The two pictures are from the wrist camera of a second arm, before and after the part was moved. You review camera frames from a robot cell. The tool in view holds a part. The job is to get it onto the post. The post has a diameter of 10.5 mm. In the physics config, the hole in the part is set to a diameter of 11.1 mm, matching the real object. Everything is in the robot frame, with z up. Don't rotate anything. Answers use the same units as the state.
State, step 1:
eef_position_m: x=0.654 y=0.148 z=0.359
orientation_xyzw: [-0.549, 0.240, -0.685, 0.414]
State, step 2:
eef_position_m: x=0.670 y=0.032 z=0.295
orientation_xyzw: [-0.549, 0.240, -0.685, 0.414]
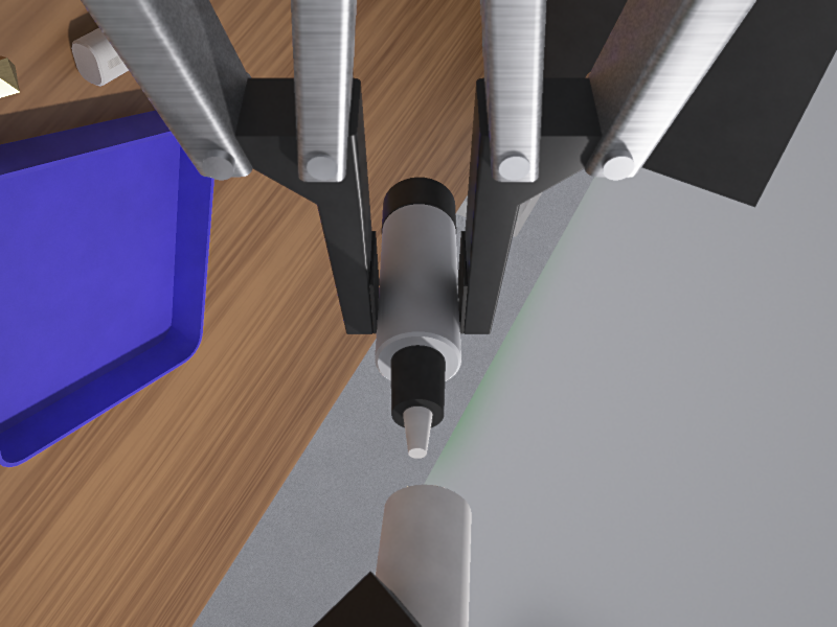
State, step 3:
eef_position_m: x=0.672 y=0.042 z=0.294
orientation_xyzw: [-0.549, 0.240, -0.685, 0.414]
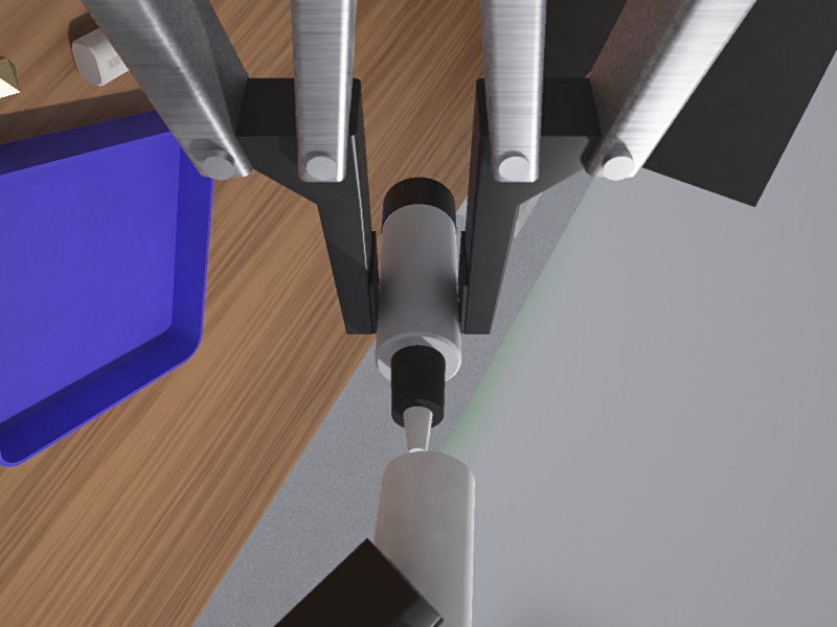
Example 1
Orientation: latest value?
[-0.549, 0.240, -0.685, 0.414]
